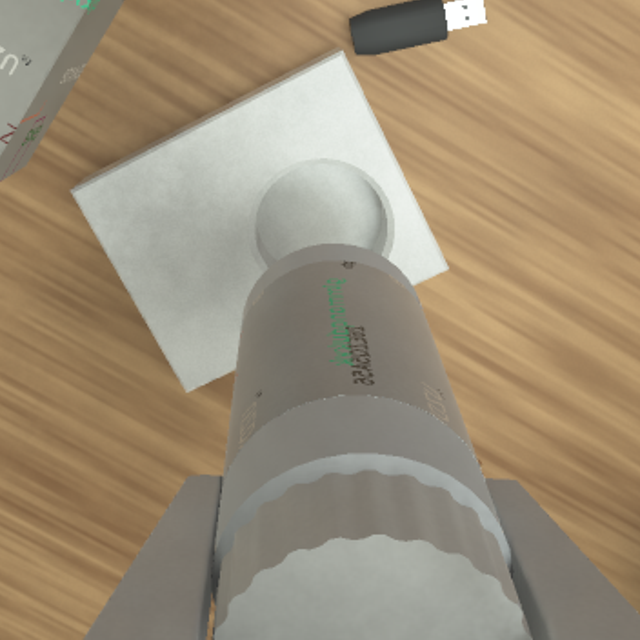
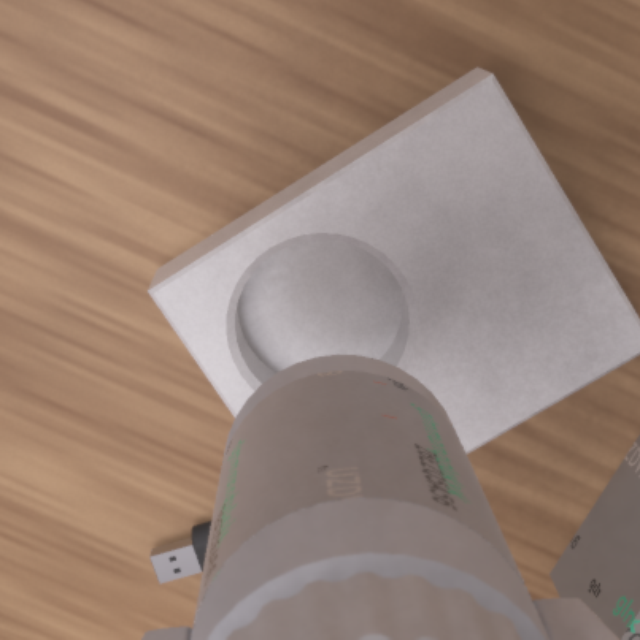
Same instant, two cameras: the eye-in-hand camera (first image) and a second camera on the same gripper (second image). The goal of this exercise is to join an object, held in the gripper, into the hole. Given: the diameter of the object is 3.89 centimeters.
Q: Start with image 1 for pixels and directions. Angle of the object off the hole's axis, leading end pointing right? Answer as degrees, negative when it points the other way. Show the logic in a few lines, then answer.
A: Leading end at [331, 325]
50 mm back along its center line: [346, 456]
If it were straight, that would be at [346, 437]
The difference has a component of 0.8 px right
At about 6.25 px/mm, that's 0.8 / 6.25 = 0.1 mm
Its back end leans asin(0.1 / 50) = 0° that way
Answer: 0
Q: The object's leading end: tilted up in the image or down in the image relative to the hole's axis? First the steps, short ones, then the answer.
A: Leading end at [331, 325]
50 mm back along its center line: [346, 456]
If it were straight, that would be at [346, 437]
The difference has a component of 19.5 px down in the image
At about 5.67 px/mm, that's 19.5 / 5.67 = 3.4 mm
Its back end leans asin(3.4 / 50) = 4° that way, so its leading end points up in the image
Answer: up
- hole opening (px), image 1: [321, 230]
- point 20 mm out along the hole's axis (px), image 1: [323, 248]
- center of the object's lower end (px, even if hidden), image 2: [341, 465]
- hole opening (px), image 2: [322, 327]
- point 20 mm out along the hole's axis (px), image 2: [325, 353]
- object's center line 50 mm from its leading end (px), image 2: [358, 604]
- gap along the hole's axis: 79.8 mm
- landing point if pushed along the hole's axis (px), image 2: [324, 326]
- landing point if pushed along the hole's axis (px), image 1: [319, 230]
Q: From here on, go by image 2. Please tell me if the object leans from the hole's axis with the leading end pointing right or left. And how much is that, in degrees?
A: 0 deg
